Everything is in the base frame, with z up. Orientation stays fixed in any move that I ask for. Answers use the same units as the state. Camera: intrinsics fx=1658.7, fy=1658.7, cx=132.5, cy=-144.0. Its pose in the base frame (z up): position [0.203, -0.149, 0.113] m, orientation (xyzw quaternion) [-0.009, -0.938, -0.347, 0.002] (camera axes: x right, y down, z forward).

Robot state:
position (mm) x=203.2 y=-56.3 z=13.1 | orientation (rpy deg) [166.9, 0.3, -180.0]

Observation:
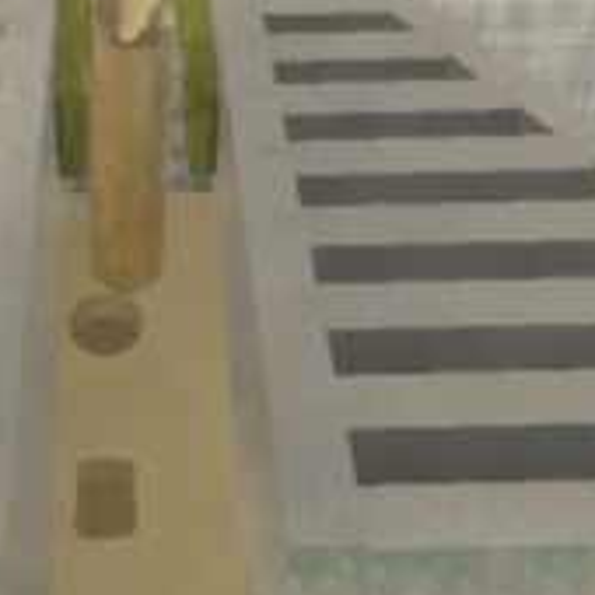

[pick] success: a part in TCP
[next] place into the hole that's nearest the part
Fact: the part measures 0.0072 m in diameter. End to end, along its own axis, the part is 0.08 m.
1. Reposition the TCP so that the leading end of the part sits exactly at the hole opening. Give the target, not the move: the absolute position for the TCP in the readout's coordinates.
x=205.5 y=-48.8 z=14.5
